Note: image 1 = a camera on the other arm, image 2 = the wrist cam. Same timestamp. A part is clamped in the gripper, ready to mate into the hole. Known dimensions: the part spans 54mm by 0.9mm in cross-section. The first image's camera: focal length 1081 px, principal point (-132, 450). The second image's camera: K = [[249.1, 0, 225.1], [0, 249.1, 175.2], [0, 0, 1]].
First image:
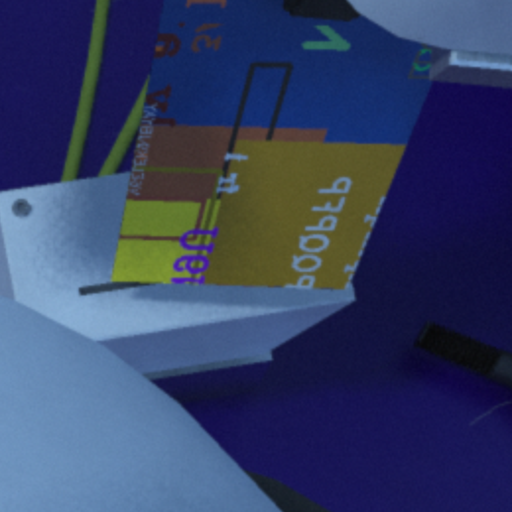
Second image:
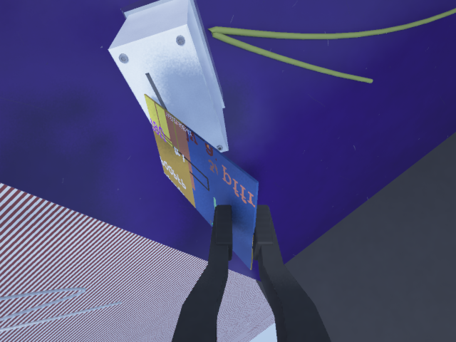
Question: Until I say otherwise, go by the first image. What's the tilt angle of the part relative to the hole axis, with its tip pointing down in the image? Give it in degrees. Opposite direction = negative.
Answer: +32.2

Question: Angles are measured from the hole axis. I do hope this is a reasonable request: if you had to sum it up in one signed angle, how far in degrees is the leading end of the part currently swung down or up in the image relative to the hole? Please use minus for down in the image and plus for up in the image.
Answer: -32.2°

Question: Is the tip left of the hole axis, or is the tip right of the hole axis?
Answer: right

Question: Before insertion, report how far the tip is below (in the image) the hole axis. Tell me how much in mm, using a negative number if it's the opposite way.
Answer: +7.3

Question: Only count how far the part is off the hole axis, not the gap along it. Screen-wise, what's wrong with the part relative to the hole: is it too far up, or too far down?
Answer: It's too far down on the screen.

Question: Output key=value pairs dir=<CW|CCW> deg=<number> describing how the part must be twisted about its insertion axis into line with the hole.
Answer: dir=CCW deg=14.5

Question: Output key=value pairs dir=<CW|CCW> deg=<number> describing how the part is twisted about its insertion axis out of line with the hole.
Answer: dir=CW deg=14.5

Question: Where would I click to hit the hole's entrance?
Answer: (187, 274)

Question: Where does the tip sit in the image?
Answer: (227, 284)

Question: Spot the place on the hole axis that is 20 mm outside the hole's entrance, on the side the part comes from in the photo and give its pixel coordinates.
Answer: (214, 248)

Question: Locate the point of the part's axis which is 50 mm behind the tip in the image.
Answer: (284, 93)

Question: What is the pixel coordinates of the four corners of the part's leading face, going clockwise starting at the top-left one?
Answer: (116, 279), (339, 287), (340, 290), (117, 281)

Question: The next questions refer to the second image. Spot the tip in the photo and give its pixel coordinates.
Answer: (155, 137)

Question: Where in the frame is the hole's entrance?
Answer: (168, 115)

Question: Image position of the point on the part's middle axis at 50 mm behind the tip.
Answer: (202, 183)

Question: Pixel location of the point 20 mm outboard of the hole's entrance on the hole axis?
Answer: (165, 135)

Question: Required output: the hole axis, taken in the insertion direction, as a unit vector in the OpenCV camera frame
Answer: [-0.09, -0.73, 0.68]

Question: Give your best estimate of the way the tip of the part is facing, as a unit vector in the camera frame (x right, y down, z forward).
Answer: [-0.60, -0.52, 0.61]

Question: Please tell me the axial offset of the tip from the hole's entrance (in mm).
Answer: 15.8 mm

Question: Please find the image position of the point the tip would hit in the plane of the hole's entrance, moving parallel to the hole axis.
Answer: (158, 122)

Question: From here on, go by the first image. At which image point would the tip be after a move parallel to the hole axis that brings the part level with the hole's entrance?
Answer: (205, 303)

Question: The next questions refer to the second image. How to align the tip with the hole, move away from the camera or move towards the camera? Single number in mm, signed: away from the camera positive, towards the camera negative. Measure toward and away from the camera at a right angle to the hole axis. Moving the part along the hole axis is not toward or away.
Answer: -6.6

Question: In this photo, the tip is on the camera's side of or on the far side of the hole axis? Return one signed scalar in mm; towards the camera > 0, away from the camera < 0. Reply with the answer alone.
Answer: -6.6
